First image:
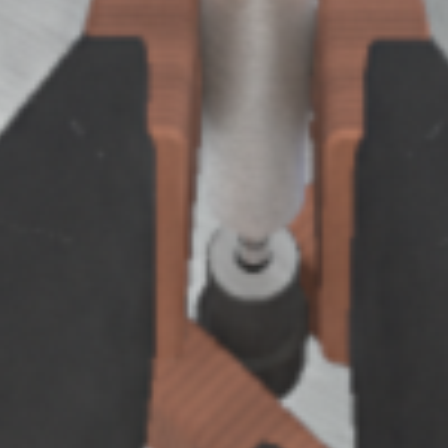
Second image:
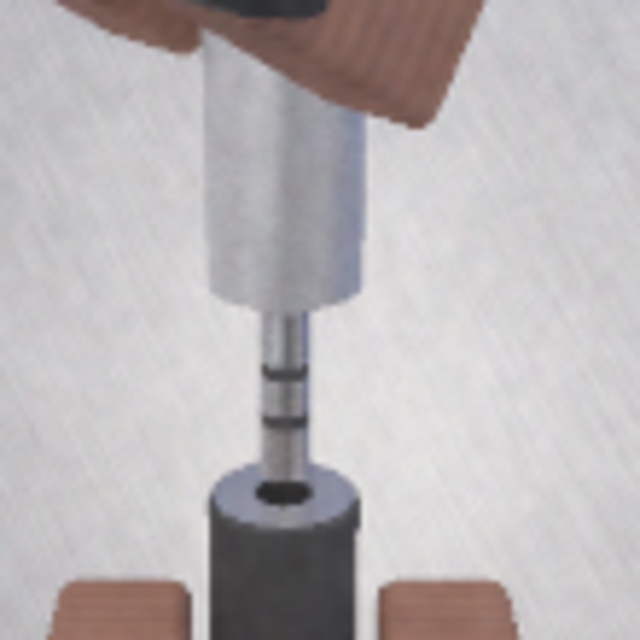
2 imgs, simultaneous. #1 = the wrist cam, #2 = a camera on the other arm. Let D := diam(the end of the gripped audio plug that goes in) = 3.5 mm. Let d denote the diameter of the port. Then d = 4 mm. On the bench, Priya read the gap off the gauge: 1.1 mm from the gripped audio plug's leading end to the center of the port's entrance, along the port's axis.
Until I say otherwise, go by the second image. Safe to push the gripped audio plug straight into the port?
Yes. It's lined up and straight, so guide it straight in.
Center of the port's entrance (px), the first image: (253, 256)
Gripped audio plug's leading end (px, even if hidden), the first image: (253, 250)
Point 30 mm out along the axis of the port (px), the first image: (256, 116)
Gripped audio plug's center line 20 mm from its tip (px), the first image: (255, 160)
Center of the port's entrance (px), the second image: (283, 492)
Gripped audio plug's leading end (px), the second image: (285, 477)
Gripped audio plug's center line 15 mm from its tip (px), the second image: (285, 266)
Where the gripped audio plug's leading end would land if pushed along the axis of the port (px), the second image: (285, 492)
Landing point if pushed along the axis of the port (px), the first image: (253, 255)
